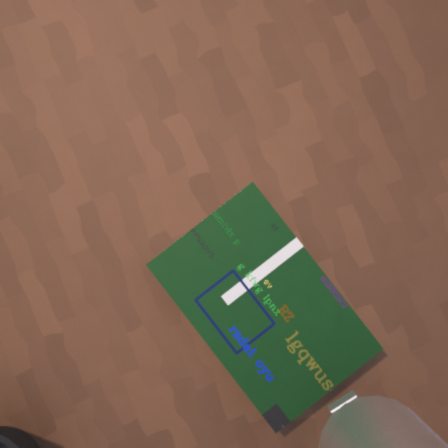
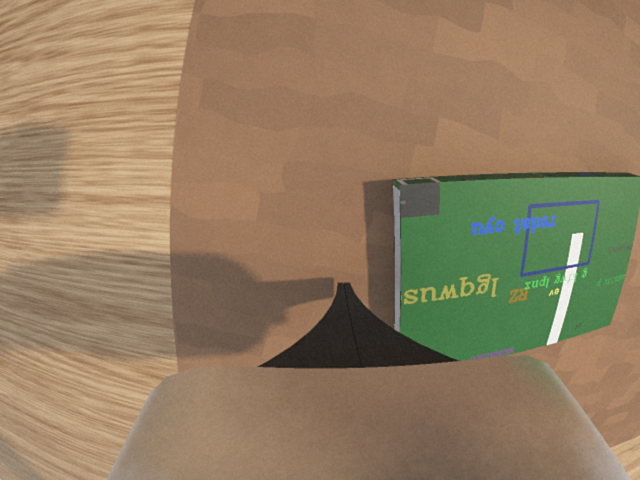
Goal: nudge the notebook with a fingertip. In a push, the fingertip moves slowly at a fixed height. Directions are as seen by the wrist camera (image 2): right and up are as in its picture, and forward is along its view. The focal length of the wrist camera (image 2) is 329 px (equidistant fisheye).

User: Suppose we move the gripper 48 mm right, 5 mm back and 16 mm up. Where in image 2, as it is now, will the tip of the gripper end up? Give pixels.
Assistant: (463, 252)

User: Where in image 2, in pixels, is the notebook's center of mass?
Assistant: (535, 269)

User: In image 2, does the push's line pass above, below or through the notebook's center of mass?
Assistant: Above it

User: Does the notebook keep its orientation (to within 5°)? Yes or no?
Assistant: No
